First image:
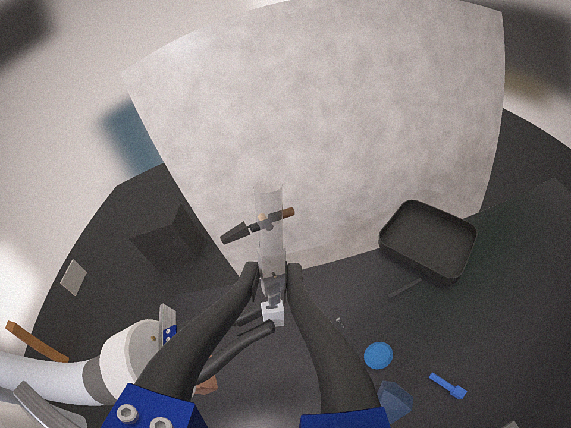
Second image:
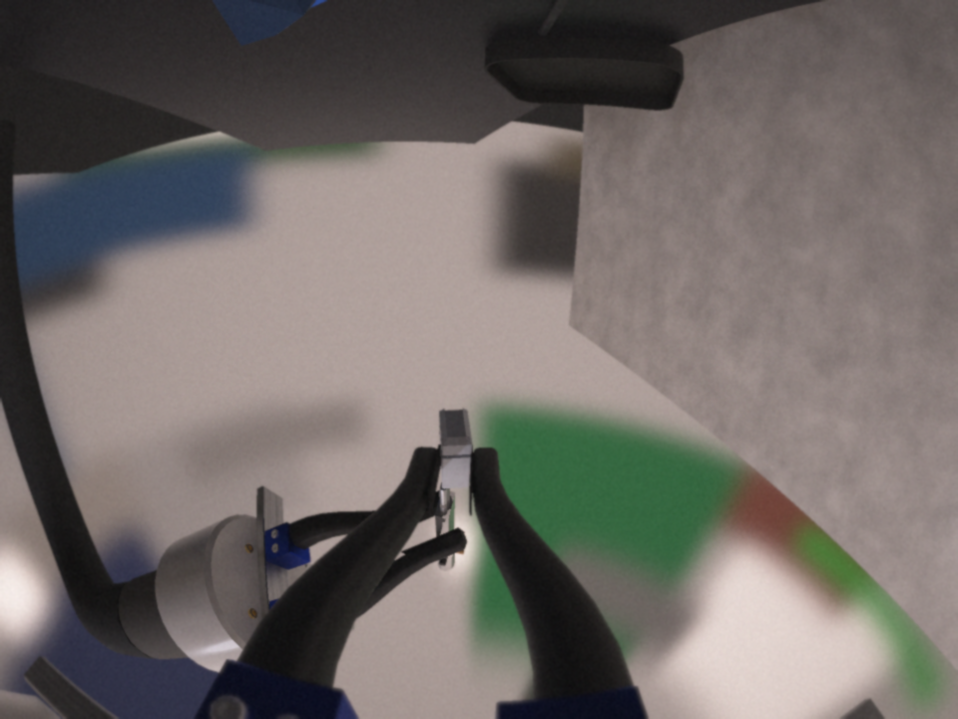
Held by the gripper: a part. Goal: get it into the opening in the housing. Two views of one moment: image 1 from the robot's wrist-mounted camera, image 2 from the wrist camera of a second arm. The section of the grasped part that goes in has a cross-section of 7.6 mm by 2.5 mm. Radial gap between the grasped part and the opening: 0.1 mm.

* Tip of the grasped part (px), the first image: (274, 303)
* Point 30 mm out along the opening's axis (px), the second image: (452, 513)

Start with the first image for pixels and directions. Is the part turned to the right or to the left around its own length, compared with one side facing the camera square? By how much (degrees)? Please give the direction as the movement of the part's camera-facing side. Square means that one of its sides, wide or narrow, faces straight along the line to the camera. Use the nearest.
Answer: Right, 23 degrees
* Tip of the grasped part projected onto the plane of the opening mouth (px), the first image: (275, 310)

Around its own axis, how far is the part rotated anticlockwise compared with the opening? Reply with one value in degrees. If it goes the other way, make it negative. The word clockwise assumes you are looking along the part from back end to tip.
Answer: 18

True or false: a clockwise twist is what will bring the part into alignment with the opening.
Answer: True
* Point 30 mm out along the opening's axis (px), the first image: (269, 278)

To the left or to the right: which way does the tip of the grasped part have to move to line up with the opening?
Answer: Left
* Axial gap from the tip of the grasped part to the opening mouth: 8.4 mm
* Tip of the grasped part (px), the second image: (444, 482)
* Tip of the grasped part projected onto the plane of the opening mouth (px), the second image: (444, 468)
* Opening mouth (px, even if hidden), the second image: (453, 471)
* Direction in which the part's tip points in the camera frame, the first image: [0.00, 0.80, 0.60]
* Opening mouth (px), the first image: (272, 306)

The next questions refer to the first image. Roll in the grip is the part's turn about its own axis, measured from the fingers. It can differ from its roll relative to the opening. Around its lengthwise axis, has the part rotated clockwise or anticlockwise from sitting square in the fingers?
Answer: Anticlockwise

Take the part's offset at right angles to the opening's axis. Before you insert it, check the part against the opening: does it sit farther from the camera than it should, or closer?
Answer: Closer
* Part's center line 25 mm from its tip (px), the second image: (445, 515)

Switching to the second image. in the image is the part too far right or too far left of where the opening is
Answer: too far left

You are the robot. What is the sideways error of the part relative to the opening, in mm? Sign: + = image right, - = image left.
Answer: -3.0 mm
